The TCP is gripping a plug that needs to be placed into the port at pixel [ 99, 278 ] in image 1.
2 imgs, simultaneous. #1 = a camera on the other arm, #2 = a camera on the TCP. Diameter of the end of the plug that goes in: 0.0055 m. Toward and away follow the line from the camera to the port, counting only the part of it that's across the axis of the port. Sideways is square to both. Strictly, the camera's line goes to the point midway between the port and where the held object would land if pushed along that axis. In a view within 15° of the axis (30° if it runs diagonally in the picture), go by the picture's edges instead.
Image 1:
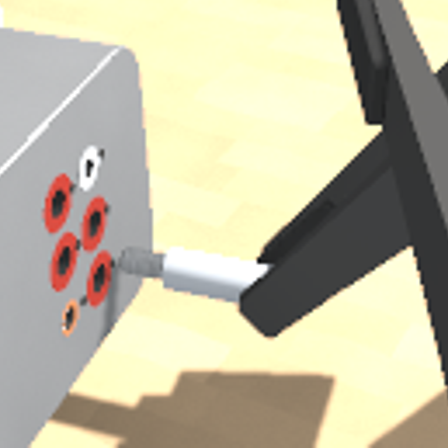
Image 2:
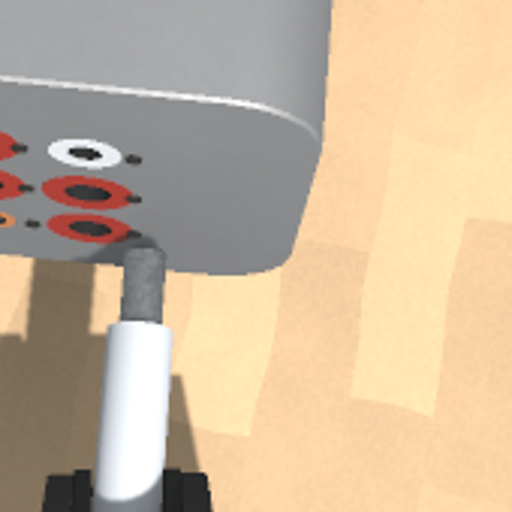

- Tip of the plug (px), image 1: (123, 258)
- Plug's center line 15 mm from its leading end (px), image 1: (187, 271)
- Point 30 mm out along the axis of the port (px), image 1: (228, 308)
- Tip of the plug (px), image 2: (146, 248)
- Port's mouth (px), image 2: (90, 228)
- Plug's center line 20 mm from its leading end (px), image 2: (134, 400)
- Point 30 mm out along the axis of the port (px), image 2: (62, 456)
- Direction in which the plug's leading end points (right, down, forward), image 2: [0.05, -0.93, 0.37]
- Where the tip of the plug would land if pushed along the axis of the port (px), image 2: (147, 233)
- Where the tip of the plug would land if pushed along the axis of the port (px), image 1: (115, 257)
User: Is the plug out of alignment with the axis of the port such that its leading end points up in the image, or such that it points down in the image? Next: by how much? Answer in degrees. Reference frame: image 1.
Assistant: 1 degree down
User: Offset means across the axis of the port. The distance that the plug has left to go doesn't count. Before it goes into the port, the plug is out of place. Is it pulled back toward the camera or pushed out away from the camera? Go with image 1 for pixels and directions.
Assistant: Pushed out
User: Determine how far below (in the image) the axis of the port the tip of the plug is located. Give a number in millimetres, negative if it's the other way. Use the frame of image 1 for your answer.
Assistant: -4.9
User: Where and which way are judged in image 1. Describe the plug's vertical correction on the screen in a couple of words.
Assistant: Move it down
